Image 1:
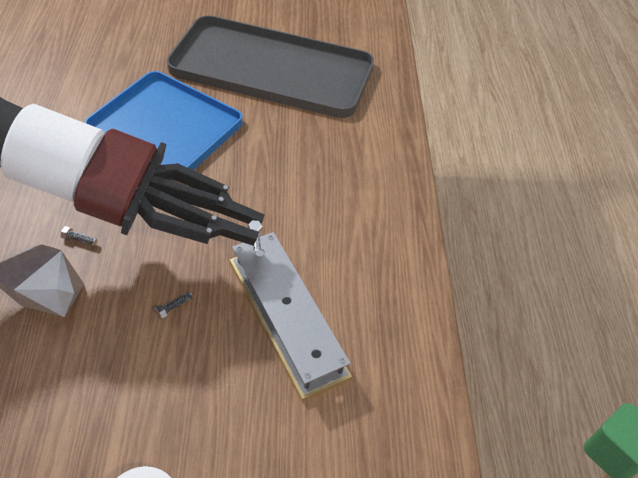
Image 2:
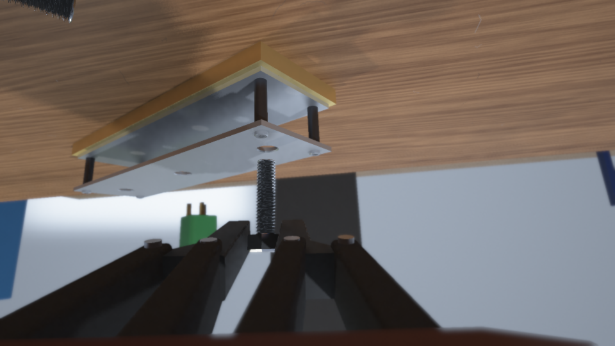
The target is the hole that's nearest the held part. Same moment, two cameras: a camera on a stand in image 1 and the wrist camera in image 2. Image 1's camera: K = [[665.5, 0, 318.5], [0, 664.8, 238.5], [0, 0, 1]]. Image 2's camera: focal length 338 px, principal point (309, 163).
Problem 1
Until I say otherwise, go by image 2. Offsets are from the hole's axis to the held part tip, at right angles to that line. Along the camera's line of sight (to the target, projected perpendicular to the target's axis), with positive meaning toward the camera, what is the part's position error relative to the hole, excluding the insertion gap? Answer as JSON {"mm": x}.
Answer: {"mm": 2.8}
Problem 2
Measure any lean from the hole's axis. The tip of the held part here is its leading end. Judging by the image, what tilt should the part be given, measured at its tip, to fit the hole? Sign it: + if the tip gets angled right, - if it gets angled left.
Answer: -2°
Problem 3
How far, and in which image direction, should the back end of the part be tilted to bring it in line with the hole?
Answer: 2° to the right
